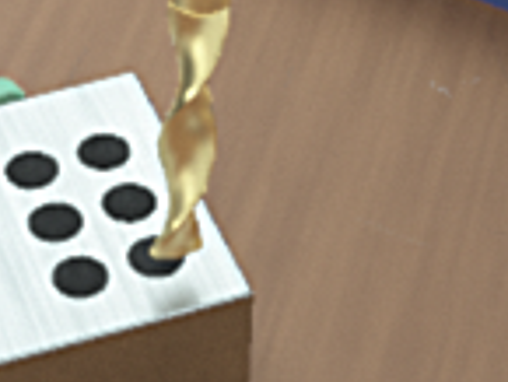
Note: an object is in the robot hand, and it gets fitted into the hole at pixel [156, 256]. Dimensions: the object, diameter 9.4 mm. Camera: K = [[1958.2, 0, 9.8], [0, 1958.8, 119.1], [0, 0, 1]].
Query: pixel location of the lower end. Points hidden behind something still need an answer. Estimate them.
[176, 249]
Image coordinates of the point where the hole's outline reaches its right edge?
[185, 256]
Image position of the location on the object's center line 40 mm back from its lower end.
[196, 33]
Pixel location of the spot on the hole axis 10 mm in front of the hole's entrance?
[155, 214]
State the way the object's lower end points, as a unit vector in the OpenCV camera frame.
[-0.03, 0.84, 0.54]
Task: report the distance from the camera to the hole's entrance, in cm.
32.4 cm
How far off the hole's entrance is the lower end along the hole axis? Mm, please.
7 mm
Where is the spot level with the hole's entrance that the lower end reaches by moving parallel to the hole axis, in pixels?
[176, 276]
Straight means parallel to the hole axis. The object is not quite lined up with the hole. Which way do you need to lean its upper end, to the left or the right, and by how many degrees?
To the left, 4°
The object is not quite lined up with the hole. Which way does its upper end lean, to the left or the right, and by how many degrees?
To the right, 4°
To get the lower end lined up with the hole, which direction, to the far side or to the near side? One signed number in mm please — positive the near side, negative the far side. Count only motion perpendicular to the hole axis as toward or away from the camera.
-4
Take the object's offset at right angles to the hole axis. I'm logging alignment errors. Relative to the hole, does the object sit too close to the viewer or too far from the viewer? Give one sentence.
It sits too close to the viewer.
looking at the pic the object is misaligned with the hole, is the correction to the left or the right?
to the left
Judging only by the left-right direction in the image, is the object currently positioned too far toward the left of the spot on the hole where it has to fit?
No
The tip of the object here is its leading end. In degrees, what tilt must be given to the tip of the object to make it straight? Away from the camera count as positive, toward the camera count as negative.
+11°
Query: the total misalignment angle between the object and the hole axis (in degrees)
11°
